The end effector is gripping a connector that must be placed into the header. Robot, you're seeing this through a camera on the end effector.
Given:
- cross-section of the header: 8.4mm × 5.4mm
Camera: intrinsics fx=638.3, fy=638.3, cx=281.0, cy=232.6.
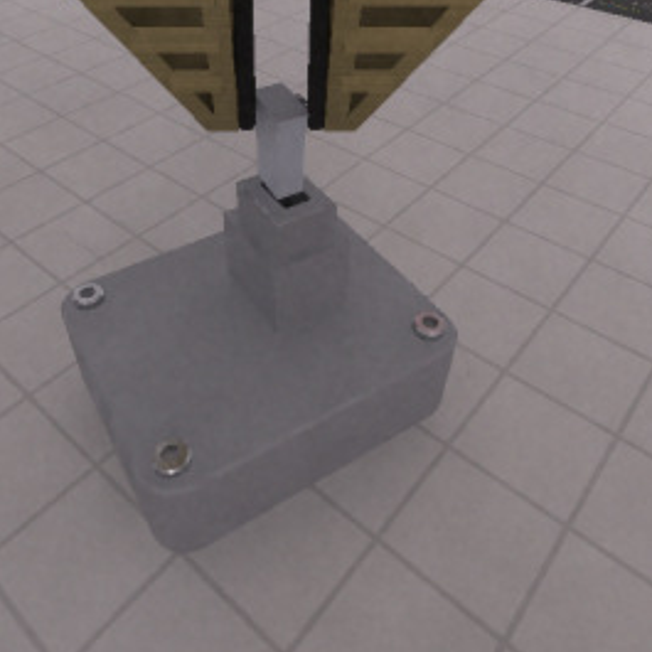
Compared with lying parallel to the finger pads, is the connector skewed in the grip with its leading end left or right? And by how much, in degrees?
left, 1°
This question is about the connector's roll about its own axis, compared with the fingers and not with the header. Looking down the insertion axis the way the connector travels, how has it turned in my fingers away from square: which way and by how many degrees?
Counterclockwise, 27 degrees
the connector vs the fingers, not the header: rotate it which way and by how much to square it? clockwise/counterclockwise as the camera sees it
clockwise, 27°
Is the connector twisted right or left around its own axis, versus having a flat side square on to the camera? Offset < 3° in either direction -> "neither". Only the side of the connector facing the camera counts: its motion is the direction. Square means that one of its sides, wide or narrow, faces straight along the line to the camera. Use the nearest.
right
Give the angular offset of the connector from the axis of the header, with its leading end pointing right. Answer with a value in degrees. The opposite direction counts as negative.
-1
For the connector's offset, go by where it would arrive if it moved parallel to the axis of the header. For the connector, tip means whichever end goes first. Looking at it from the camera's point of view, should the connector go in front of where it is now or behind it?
front
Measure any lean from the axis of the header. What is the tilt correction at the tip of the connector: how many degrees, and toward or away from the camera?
6° toward the camera
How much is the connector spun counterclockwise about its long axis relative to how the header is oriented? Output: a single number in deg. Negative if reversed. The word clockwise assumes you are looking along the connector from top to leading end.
-4
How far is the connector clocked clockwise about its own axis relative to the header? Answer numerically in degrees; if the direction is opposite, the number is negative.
4
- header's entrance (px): (285, 191)
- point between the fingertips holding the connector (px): (281, 120)
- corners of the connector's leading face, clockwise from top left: (256, 172), (282, 164), (303, 192), (277, 201)
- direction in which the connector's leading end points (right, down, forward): [-0.01, 0.70, 0.71]
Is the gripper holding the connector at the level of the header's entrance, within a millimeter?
yes
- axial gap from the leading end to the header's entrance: 0.6 mm
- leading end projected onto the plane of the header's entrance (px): (279, 184)
